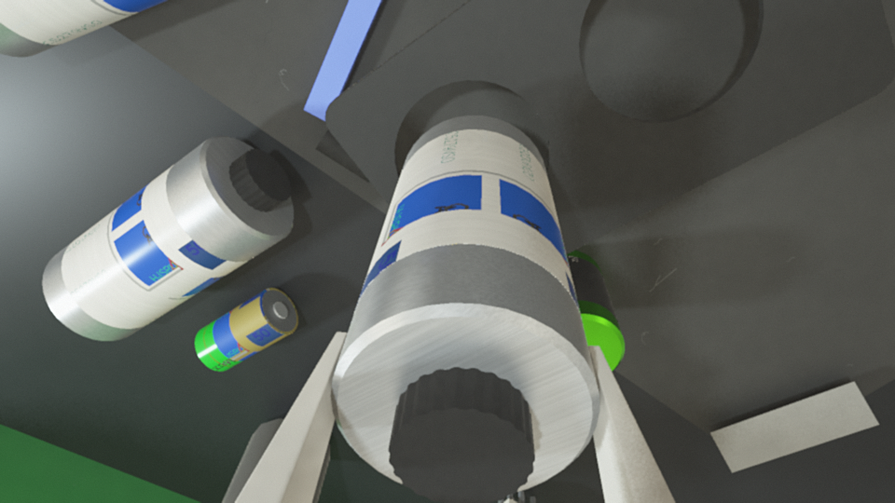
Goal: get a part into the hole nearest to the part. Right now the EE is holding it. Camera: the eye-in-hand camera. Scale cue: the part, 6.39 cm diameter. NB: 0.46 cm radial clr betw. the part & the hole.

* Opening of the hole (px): (471, 158)
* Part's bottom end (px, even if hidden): (473, 184)
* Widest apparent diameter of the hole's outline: 155 px
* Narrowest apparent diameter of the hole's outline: 146 px
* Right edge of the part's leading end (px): (541, 187)
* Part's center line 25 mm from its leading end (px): (472, 209)
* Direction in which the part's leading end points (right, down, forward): [0.06, -0.51, 0.86]
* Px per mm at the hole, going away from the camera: 2.0
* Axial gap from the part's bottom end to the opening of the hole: 20.1 mm
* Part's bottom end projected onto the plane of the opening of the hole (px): (474, 167)
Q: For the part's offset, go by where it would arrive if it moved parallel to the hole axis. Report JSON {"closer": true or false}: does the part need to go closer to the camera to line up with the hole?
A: {"closer": true}
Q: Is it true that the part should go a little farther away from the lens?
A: No
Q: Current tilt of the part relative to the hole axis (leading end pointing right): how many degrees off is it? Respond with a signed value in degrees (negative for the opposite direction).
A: 0.1
